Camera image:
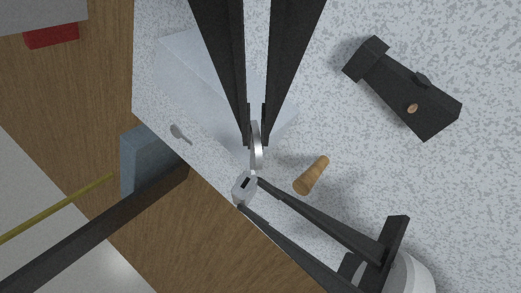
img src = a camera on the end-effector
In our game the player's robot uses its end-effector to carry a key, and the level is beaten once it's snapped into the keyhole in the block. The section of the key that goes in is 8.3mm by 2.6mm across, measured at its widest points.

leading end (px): (252, 170)
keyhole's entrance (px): (245, 182)
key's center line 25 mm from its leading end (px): (253, 155)
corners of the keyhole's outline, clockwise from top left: (246, 176), (250, 178), (243, 189), (239, 186)
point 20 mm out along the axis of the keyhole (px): (244, 173)
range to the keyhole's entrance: 21.5 cm
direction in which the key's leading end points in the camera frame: [-0.07, 0.40, 0.91]
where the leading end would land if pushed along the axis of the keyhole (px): (252, 181)
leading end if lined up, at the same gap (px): (244, 171)
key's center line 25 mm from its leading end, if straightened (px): (252, 154)
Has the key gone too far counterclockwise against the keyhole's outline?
Yes
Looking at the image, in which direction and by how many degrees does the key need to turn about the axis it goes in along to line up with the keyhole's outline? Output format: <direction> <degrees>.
clockwise 41
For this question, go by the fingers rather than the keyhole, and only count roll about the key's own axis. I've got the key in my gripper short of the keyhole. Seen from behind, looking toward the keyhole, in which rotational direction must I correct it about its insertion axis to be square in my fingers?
Clockwise
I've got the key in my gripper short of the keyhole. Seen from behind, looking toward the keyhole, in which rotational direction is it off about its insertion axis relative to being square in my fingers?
Counter-clockwise
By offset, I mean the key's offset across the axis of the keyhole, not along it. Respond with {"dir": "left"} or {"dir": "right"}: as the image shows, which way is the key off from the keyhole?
{"dir": "right"}
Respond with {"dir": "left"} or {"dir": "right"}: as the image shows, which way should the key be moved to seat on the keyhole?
{"dir": "left"}
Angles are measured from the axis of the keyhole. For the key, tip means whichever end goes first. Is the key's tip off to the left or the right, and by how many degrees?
The left, 2°
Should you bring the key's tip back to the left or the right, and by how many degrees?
The right, 2°
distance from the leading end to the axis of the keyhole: 5.0 mm
